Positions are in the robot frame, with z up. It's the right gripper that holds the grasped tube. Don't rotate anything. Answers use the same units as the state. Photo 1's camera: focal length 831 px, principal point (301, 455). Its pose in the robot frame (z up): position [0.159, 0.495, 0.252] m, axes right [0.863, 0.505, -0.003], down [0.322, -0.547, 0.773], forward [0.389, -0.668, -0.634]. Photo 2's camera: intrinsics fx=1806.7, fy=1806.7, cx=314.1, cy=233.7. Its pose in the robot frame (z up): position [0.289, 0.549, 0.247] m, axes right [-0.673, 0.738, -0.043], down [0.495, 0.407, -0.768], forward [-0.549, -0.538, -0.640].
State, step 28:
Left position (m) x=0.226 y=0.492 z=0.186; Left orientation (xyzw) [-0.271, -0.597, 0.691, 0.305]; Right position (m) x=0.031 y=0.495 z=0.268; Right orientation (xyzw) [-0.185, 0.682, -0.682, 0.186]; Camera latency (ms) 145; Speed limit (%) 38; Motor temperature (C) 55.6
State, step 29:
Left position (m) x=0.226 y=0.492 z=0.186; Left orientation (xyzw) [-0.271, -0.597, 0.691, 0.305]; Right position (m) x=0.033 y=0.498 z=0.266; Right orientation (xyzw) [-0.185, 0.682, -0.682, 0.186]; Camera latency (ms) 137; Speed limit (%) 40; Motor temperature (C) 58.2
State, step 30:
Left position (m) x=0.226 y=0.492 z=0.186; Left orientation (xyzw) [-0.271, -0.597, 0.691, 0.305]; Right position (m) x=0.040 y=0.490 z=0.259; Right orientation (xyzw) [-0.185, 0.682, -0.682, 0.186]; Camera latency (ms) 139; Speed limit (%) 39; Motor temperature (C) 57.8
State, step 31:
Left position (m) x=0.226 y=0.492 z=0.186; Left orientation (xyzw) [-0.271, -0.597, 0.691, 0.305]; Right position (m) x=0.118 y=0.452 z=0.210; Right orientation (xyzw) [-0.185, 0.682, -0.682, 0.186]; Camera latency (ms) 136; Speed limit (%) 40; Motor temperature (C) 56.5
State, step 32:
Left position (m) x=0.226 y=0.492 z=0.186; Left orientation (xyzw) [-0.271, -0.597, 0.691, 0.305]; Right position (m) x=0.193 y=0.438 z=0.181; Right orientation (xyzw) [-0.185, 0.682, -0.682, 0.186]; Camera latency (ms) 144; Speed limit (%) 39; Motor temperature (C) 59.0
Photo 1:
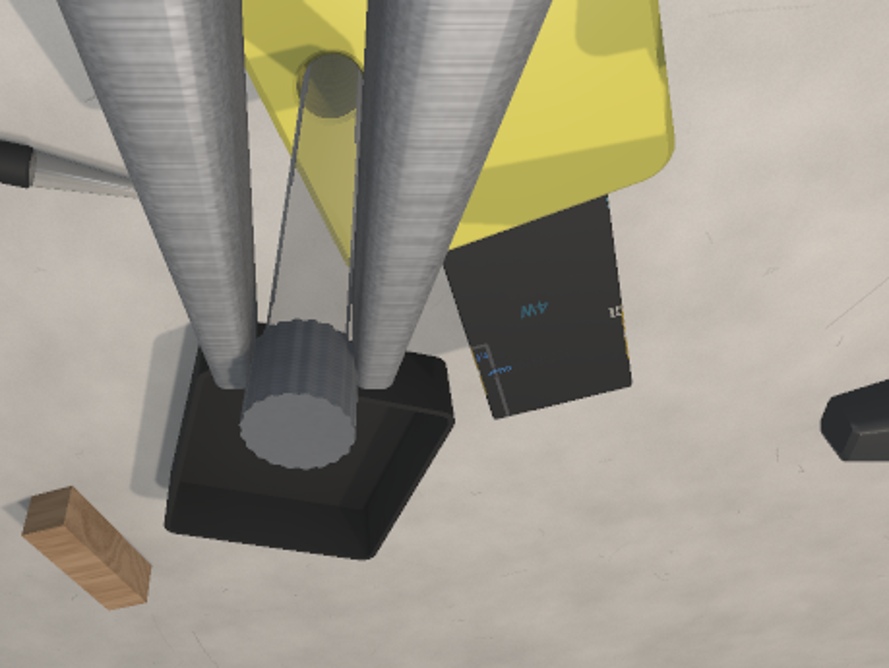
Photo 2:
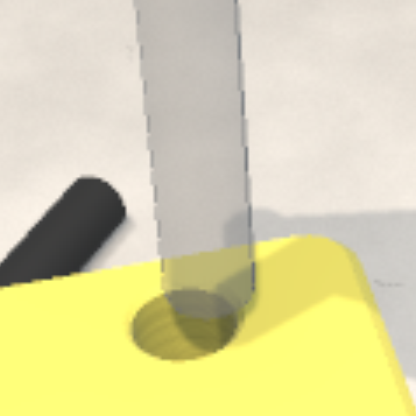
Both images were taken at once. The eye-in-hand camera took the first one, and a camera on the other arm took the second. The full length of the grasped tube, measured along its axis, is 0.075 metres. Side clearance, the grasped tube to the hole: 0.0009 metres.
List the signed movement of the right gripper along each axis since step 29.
x=0.160 y=-0.060 z=-0.085

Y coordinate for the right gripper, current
0.438 m
